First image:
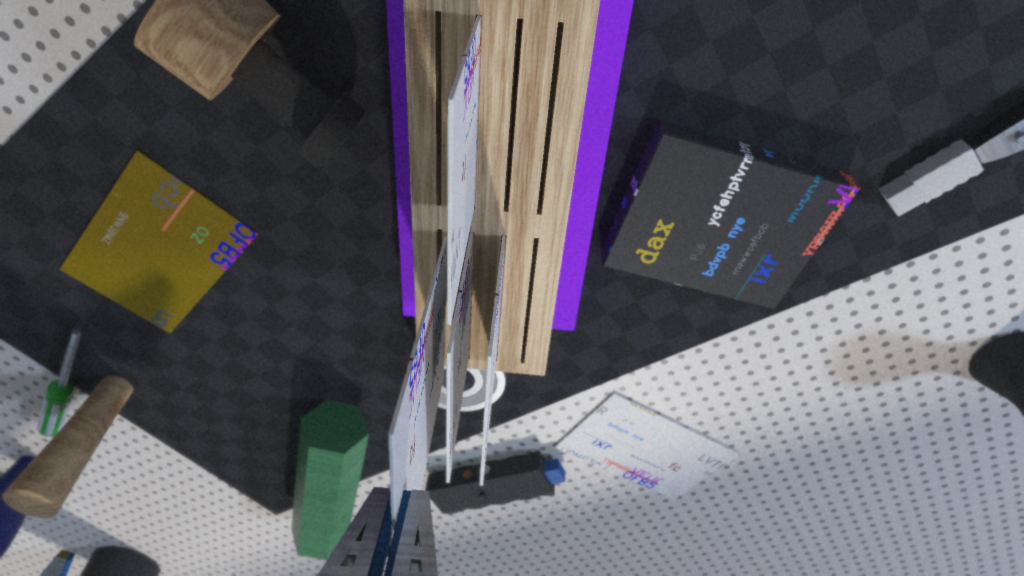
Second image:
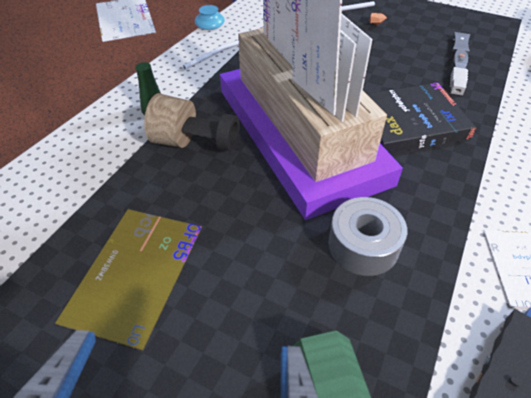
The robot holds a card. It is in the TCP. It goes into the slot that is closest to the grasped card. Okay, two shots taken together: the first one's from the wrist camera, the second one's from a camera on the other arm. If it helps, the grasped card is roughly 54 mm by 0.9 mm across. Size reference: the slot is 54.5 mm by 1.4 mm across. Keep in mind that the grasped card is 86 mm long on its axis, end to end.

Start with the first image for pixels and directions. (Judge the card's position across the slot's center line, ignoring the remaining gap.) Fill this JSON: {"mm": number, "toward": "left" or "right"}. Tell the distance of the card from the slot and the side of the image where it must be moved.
{"mm": 2.4, "toward": "left"}
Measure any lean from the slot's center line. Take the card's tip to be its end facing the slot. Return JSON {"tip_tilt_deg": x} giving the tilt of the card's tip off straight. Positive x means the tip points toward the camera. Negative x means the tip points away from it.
{"tip_tilt_deg": -9}
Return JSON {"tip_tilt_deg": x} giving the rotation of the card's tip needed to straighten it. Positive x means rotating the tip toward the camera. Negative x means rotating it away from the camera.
{"tip_tilt_deg": 9}
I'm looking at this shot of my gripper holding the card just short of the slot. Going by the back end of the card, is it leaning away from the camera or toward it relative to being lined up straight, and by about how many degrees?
Toward the camera, 9°
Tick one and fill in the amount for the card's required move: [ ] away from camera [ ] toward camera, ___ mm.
Toward camera, 1.4 mm
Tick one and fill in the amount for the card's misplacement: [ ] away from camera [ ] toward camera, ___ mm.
Away from camera, 1.4 mm
